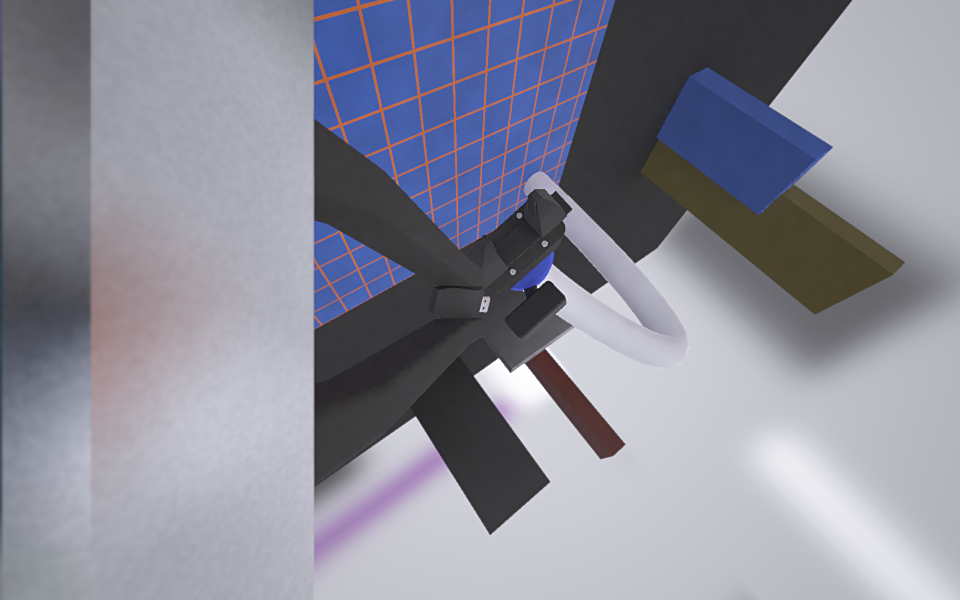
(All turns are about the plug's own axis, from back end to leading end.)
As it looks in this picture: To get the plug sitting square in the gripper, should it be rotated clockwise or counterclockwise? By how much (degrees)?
Counterclockwise, 17 deg
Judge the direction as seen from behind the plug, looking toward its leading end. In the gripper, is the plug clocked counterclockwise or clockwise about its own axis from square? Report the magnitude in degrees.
Clockwise, 17 deg
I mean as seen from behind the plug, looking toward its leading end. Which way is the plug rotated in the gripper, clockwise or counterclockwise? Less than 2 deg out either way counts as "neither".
Clockwise
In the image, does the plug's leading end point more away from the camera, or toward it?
Away
